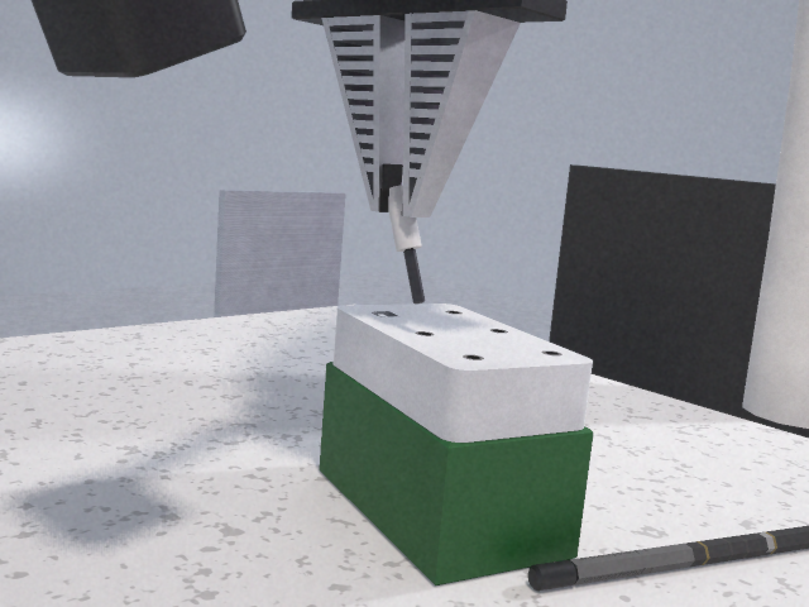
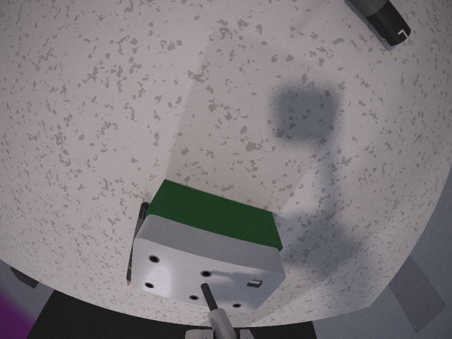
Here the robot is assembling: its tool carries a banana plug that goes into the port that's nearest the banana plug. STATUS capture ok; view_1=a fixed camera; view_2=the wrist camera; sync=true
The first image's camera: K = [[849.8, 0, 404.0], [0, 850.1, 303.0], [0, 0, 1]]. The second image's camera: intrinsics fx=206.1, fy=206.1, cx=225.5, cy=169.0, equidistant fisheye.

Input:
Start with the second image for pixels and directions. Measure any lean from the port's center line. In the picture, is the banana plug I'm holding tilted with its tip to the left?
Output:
Yes
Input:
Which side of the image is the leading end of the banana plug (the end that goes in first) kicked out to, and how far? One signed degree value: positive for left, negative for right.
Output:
21°
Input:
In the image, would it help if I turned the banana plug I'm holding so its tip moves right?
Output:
Yes
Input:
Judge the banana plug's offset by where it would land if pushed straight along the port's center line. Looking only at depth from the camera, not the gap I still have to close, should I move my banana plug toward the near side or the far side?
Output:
Toward the far side.
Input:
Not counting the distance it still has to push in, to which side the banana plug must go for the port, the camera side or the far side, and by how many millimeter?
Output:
To the far side, 4.2 mm.
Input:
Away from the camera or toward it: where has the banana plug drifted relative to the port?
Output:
Toward it
